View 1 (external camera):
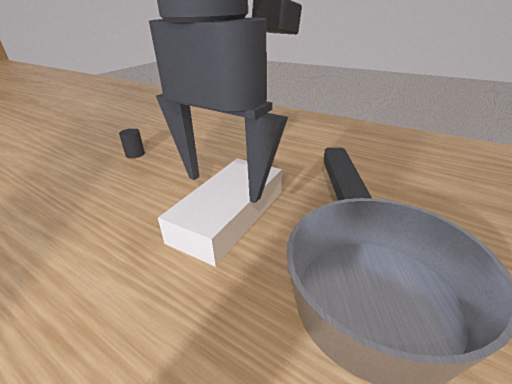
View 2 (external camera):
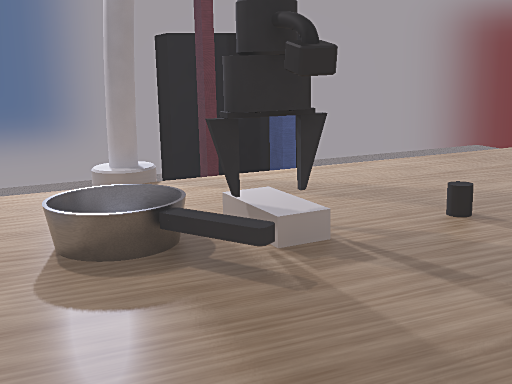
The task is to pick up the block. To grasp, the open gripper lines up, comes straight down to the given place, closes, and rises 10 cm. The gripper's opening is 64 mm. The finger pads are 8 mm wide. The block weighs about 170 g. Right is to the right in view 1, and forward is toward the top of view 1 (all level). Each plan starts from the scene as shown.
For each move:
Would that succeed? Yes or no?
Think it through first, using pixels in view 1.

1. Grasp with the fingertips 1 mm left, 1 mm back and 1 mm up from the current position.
Open fingertips: (195, 178) and (251, 199)
Their height above the table: 35 mm
Way in: clear.
Between the pads: nothing. They close 7 mm short of it.
Answer: No

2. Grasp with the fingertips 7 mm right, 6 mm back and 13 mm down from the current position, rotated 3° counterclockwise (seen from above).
Open fingertips: (203, 195) and (261, 215)
Their height above the table: 21 mm
Way in: a finger hits the block at (200, 190).
Answer: No
